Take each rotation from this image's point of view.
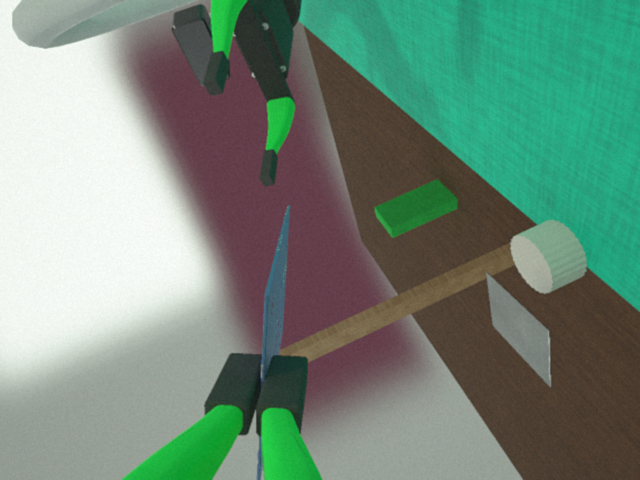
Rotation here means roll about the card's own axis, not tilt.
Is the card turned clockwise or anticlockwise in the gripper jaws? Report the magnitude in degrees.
2° clockwise
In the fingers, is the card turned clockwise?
yes
